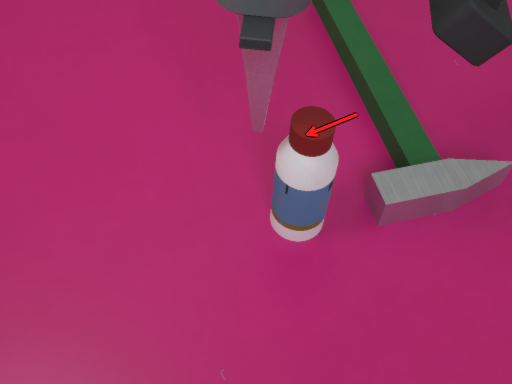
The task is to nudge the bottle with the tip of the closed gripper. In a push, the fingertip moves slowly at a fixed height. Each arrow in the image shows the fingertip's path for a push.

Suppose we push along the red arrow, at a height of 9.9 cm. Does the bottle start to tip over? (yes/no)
yes
